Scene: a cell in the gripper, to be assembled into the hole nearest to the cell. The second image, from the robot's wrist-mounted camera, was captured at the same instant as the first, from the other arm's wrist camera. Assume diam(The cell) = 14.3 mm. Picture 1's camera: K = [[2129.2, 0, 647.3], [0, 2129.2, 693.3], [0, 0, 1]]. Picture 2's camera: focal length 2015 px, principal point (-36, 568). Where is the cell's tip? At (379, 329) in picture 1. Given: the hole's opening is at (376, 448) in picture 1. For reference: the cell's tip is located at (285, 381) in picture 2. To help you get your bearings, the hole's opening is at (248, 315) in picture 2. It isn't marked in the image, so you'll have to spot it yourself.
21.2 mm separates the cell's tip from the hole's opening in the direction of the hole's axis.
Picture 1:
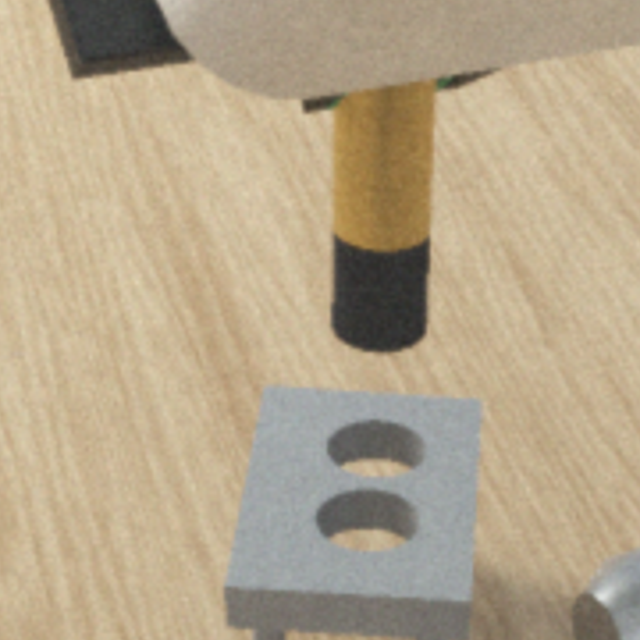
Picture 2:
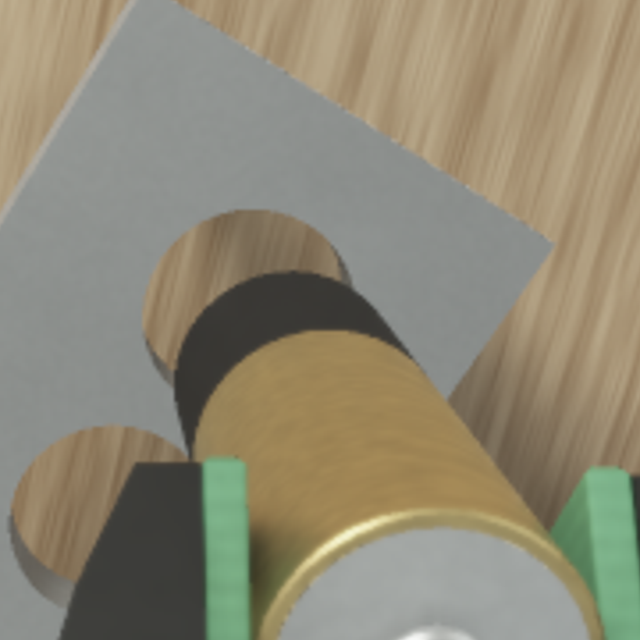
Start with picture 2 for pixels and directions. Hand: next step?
It's lined up and straight, so slide it straight in.
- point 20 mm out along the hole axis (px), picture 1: (378, 337)
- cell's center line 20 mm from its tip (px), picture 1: (381, 209)
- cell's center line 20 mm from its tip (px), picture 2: (328, 469)
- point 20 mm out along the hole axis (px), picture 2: (279, 380)
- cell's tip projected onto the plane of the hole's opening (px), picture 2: (252, 311)
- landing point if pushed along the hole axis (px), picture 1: (377, 446)
